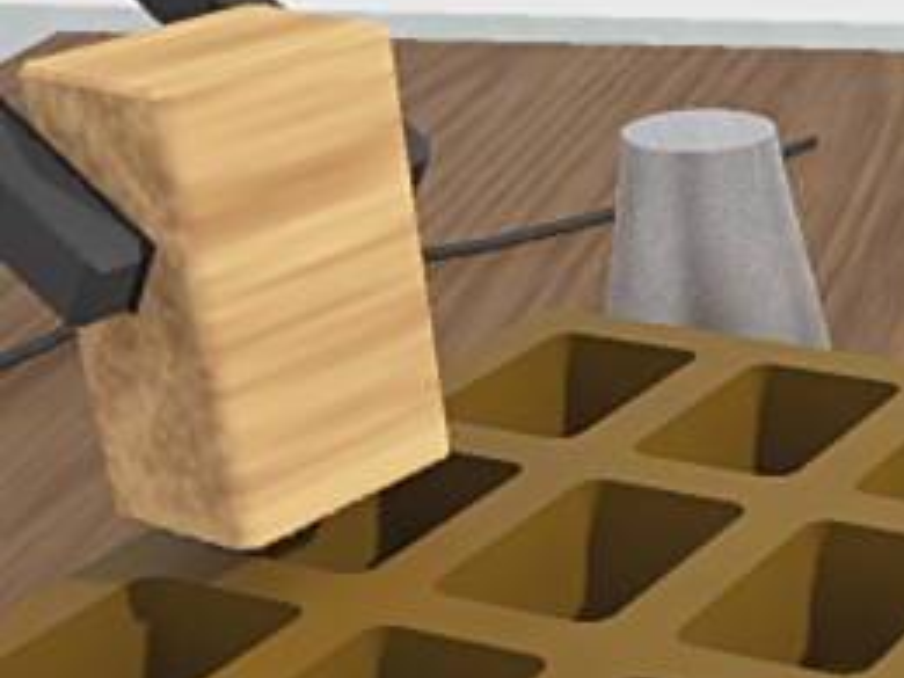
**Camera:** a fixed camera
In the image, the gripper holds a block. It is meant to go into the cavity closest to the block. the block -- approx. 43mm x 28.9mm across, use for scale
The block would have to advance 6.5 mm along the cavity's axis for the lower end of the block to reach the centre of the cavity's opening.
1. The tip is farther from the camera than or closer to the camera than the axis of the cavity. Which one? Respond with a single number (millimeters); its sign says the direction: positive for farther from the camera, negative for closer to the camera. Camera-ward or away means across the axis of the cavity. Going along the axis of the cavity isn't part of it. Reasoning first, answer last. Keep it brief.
Tip at (288, 483), cavity at (369, 503)
Gap along the axis ≈ 6.5 mm
Pushed straight in, it lands at (295, 522)
Its miss has a component of 9.8 px closer to the camera
Scale that way ≈ 2.61 px/mm
Offset = 9.8 / 2.61 = 3.8 mm
Final answer: -3.8
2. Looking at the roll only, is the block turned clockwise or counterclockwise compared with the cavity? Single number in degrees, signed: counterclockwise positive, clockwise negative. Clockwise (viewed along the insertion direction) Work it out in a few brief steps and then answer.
Across its tip, its midline runs from (181, 534) to (386, 437)
Matched to the cavity, that would run from (195, 537) to (373, 434)
So it's rolled about 8° clockwise
Final answer: -8
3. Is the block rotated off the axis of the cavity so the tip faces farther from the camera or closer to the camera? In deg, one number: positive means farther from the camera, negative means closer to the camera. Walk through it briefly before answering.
If it were straight, the block would be seen about 67° from end-on
It's seen about 67° from end-on
Its upper end leans 67 - 67 = 0°
Final answer: 0
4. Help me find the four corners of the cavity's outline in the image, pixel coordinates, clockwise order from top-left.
(194, 543), (377, 437), (532, 465), (361, 578)
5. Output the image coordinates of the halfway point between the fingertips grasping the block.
(268, 237)
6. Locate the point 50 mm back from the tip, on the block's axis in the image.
(229, 157)
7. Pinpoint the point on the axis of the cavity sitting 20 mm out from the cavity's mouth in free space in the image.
(349, 382)
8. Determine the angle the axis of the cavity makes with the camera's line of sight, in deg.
67°
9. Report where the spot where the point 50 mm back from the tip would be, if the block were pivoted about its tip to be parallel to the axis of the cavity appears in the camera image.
(229, 157)
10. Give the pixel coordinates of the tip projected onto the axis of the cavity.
(363, 464)
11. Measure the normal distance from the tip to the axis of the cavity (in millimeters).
11.9 mm
